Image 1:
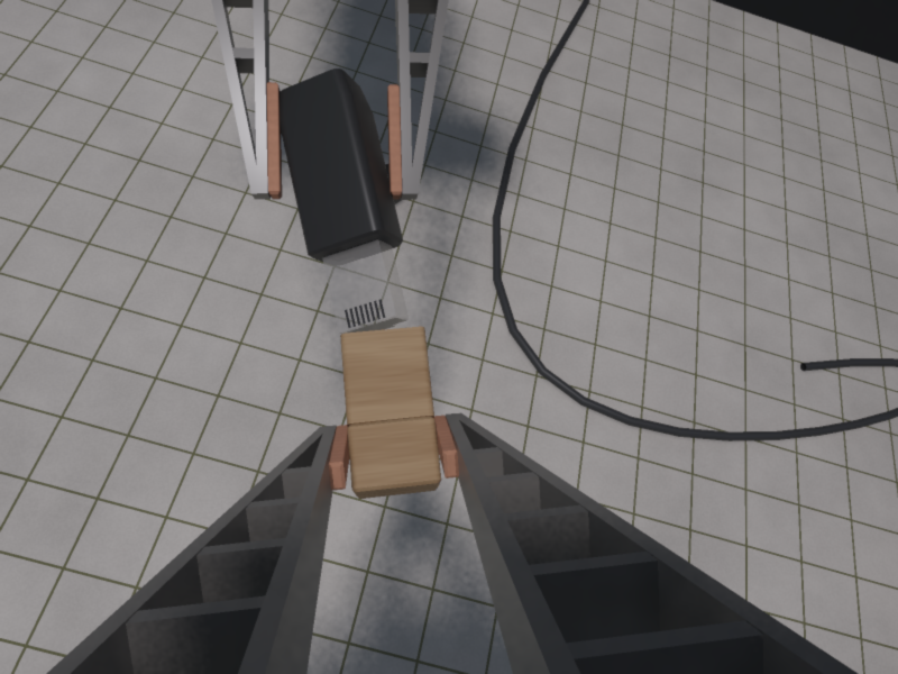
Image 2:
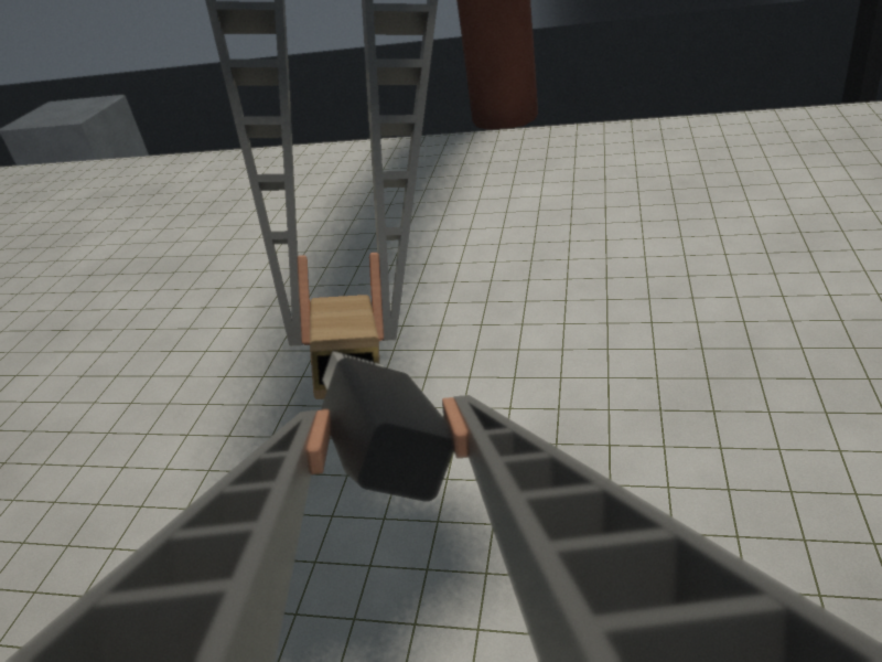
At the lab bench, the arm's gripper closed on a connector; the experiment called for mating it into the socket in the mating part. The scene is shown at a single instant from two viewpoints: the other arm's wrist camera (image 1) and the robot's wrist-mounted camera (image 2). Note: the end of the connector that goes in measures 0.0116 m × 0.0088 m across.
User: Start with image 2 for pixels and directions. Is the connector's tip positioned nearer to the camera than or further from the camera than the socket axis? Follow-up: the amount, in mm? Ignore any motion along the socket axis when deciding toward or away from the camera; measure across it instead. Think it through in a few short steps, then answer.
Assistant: Image 2: tip at (353, 372), socket at (346, 368)
Image 1: tip at (374, 327), socket at (383, 341)
Let g be the gap along the axis, d the offset away from image 2's camera, and s the offset to the right in image 2
s ≈ 1.4 mm
In image 2 it looks 0.9 mm out along the axis: 0.43 g + 0.9 d - 0.01 s = 0.9
In image 1 it looks 2.9 mm out along the axis: 0.96 g - 0.29 d + 0.01 s = 2.9
Solving: g = 2.9 mm, d = -0.4 mm
Answer: 0.4 mm nearer

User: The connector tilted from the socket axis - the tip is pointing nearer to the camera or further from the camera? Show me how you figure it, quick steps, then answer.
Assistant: Tip at (353, 372)
30 mm back along its center line: (382, 421)
If it were straight, that would be at (361, 445)
The difference has a component of 19.5 px nearer to the camera
At about 4.84 px/mm, that's 19.5 / 4.84 = 4.0 mm
Its tail end leans asin(4.0 / 30) = 8° that way, so its tip points further from the camera
Answer: Further

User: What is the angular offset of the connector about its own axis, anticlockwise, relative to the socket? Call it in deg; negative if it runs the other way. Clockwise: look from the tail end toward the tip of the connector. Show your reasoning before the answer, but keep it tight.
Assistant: Across its tip, its midline runs from (346, 390) to (359, 353)
Matched to the socket, that would run from (354, 391) to (351, 352)
So it's rolled about 23° clockwise
Answer: -23

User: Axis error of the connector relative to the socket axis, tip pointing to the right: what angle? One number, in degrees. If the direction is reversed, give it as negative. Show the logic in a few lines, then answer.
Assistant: Tip at (353, 372)
30 mm back along its center line: (382, 421)
If it were straight, that would be at (361, 445)
The difference has a component of 23.1 px to the right
At about 5.64 px/mm, that's 23.1 / 5.64 = 4.1 mm
Its tail end leans asin(4.1 / 30) = 8° that way, so its tip points to the left
Answer: -8
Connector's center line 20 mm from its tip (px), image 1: (351, 225)
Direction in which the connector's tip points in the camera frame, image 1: [0.23, 0.96, -0.14]
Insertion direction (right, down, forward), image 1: [0.11, 0.95, -0.29]
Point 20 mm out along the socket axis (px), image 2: (350, 412)
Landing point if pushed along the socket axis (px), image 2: (352, 366)
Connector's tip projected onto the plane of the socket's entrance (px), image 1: (375, 341)

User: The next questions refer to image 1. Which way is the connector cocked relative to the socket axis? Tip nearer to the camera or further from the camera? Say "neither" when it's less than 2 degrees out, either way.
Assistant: Further
